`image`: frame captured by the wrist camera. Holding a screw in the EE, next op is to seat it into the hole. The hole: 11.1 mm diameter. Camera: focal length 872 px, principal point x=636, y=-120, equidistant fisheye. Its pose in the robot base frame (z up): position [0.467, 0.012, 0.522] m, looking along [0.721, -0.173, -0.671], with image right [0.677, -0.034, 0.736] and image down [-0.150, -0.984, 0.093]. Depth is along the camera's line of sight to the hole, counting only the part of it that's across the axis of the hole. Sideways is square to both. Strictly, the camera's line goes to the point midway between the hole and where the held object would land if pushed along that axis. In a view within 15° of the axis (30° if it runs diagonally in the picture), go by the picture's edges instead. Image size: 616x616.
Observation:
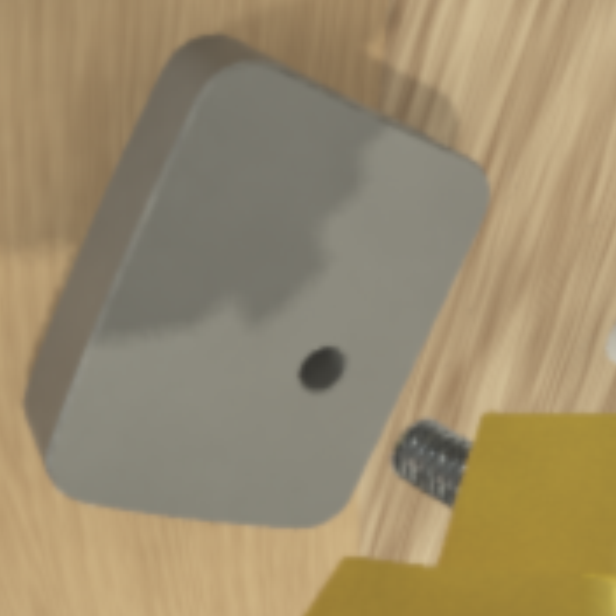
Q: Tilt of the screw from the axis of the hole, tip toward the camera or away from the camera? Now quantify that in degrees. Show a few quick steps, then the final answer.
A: Tip at x=414, y=447
10 mm back along its center line: x=471, y=480
If it were straight, that would be at x=460, y=487
The difference has a component of 4.7 px away from the camera
At about 4.52 px/mm, that's 4.7 / 4.52 = 1.0 mm
Its tail end leans asin(1.0 / 10) = 6° that way, so its tip points toward the camera
Answer: Toward, 6°

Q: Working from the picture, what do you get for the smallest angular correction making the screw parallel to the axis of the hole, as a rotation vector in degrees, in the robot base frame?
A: [-2, -11, 0]

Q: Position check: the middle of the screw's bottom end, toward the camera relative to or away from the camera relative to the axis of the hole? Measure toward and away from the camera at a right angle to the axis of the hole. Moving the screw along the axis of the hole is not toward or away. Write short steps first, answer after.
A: Tip at x=414, y=447, hole at x=324, y=370
Gap along the axis ≈ 61.0 mm
Pushed straight in, it lands at x=229, y=260
Its miss has a component of 145.4 px toward the camera
Scale that way ≈ 3.97 px/mm
Offset = 145.4 / 3.97 = 36.6 mm
Answer: Toward

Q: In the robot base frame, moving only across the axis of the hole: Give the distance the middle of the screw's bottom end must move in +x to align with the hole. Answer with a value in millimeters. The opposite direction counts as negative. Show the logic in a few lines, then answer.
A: Move right ≈ -1.2 mm, along [0.92, 0.39, 0.00]
Move away from the camera ≈ 36.6 mm, along [0.39, -0.92, 0.00]
x: -1.2 × 0.92 + 36.6 × 0.39 = 13.2 mm
Answer: 13.2

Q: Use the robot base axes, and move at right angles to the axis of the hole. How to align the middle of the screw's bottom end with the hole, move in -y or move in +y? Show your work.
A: Move right ≈ -1.2 mm, along [0.92, 0.39, 0.00]
Move away from the camera ≈ 36.6 mm, along [0.39, -0.92, 0.00]
y: -1.2 × 0.39 + 36.6 × -0.92 = -34.1 mm
Answer: -y

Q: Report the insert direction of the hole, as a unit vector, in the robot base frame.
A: [0.00, 0.00, -1.00]

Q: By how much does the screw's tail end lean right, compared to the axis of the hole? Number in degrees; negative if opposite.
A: 10

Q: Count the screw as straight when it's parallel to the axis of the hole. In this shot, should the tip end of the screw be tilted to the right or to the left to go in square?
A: It should be tilted to the right.

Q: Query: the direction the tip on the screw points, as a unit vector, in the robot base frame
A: [-0.20, 0.03, -0.98]
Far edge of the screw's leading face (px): x=427, y=460
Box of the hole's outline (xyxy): [301, 348, 347, 392]
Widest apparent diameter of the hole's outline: 50 px
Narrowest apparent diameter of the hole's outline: 39 px
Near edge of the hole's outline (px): x=310, y=356
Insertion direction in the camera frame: [-0.74, -0.09, 0.67]
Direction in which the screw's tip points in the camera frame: [-0.86, -0.09, 0.51]
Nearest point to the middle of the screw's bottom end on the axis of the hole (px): x=515, y=543
